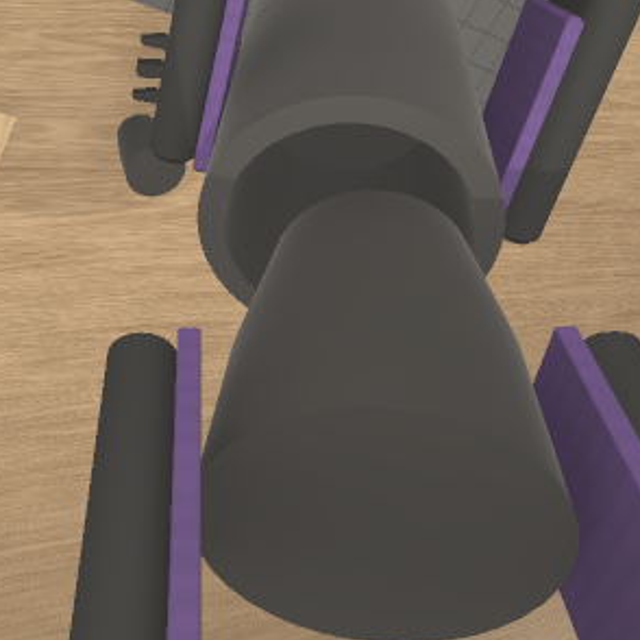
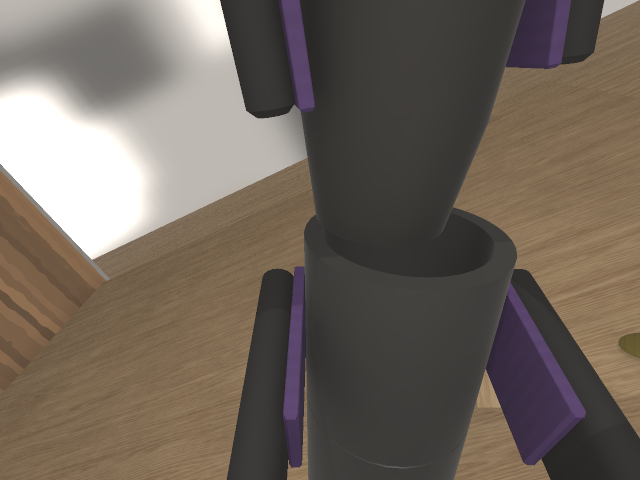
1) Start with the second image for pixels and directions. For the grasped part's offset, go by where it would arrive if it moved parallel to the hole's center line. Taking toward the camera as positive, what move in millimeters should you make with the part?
2.9 mm

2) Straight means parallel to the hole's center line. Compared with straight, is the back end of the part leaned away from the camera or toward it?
Toward the camera

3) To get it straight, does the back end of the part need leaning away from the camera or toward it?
Away from the camera

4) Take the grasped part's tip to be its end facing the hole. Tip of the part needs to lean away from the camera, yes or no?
No

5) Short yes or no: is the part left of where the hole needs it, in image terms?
Yes

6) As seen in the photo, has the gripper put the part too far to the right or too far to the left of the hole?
It has put it too far to the left.

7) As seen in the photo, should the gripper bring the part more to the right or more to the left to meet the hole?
It should bring it more to the right.

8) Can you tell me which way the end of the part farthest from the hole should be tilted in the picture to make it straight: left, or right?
Left

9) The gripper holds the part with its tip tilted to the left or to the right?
The tip is tilted to the left.

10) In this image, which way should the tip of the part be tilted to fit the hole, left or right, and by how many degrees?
Right, 2 degrees
